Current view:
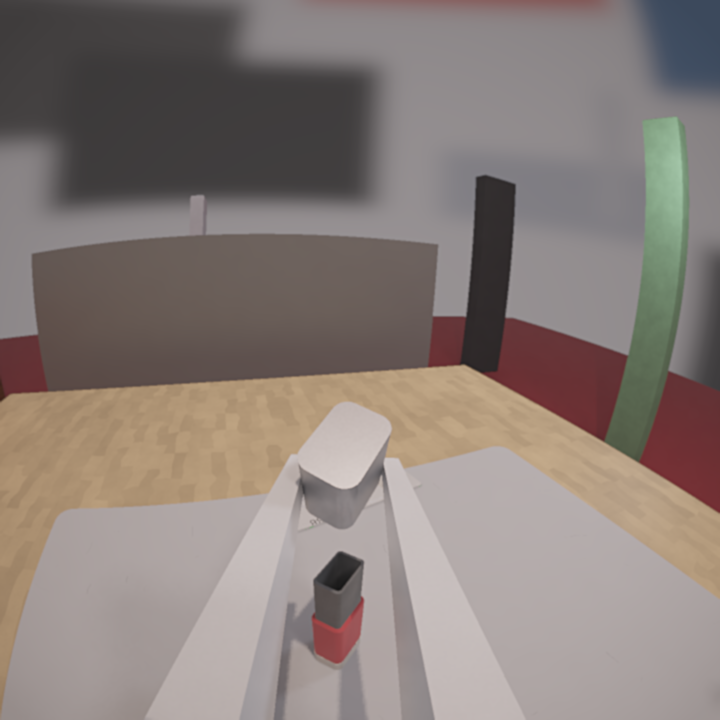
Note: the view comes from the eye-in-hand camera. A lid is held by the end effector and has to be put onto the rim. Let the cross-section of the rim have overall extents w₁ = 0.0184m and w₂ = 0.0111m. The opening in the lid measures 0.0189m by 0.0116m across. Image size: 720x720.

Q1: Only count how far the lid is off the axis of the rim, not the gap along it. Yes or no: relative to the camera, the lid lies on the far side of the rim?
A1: Yes

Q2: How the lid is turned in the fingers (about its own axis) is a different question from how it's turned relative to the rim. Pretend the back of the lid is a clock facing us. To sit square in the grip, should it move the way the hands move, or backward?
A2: It should move backward, 29°.

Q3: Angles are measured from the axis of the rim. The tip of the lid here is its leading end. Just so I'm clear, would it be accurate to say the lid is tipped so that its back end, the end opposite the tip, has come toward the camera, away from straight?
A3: Yes

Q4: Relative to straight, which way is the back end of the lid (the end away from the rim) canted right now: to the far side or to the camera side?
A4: Camera side
